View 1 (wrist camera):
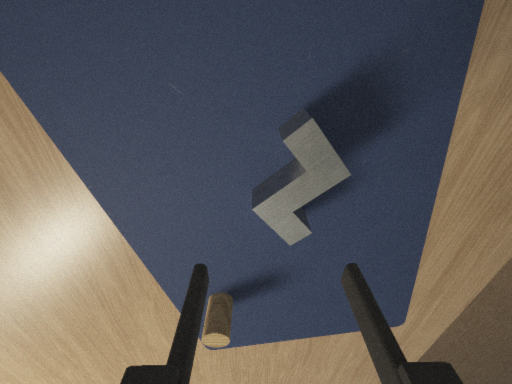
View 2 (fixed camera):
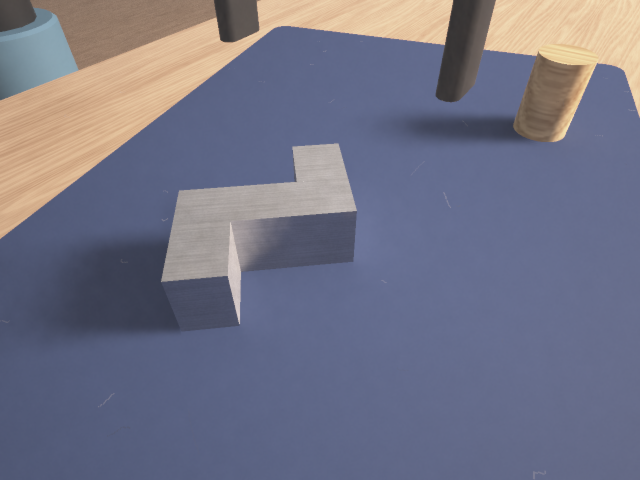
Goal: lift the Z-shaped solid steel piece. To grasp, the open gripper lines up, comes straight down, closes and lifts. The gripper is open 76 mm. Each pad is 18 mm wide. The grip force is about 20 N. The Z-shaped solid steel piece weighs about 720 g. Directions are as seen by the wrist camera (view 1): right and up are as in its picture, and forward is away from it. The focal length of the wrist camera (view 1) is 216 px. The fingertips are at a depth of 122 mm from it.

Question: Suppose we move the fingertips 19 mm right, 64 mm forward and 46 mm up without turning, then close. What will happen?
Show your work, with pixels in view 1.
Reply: Open fingertips: (246, 191) and (334, 191)
Their height above the table: 9 mm
Way in: clear.
The fingers overlap it by 21 mm from their tips.
Width at the pads: 43 mm
Once gripped, the pads press on it about 20° from head-on.
Weight: about 720 g
Center of mass: (295, 183), 17 mm horizontally from the middle of where it's gripped
The pads can hold that.
Answer: It's held firmly, and lifts cleanly.
